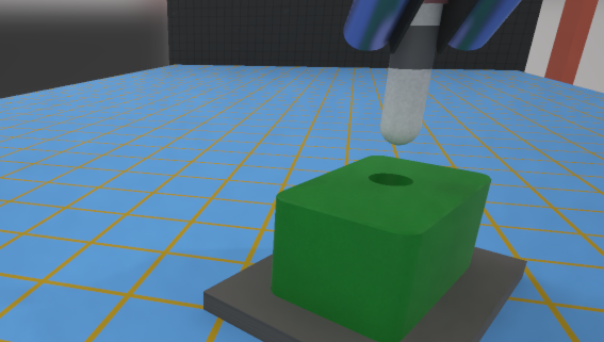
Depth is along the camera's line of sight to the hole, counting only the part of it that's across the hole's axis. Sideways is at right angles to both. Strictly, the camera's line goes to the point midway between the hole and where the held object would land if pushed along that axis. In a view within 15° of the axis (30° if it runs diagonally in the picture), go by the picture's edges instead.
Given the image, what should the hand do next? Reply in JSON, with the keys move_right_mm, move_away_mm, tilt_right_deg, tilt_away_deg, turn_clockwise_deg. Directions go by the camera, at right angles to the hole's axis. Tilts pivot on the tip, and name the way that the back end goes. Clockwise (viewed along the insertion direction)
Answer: {"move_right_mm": -0.3, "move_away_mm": 0.1, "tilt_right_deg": 0, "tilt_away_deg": 0, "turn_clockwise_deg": 0}
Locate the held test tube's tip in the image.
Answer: x=397, y=144
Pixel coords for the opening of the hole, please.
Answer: x=390, y=179
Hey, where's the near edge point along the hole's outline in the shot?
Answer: x=389, y=185
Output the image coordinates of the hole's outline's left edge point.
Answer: x=368, y=177
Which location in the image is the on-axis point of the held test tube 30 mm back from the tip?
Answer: x=417, y=20
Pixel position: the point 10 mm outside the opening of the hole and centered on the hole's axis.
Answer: x=396, y=143
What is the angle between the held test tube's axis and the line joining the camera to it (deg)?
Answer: 78°
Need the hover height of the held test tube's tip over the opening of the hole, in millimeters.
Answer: 9.7 mm
